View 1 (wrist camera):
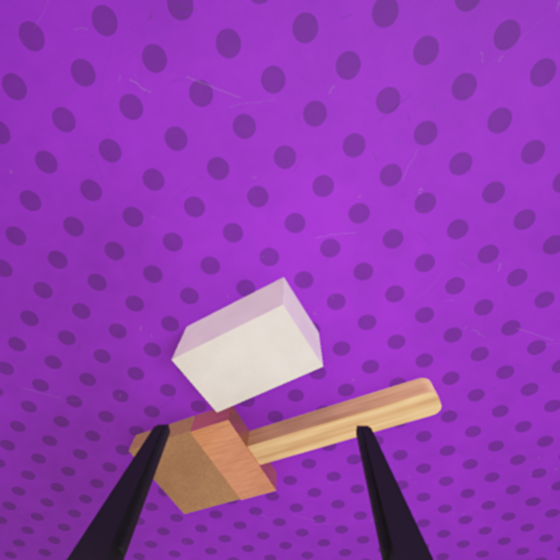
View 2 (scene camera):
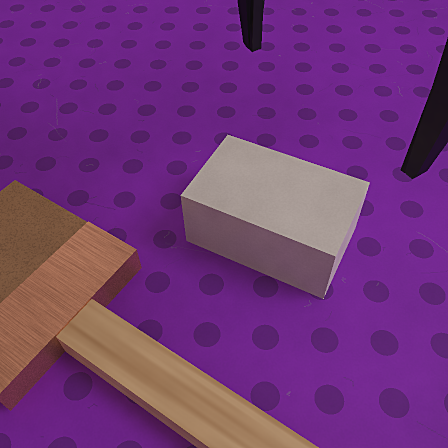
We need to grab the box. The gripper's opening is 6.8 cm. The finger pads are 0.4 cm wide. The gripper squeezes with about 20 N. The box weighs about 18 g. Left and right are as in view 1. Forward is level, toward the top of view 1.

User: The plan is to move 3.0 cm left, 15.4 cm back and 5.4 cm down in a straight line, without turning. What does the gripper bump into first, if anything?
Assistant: Nothing
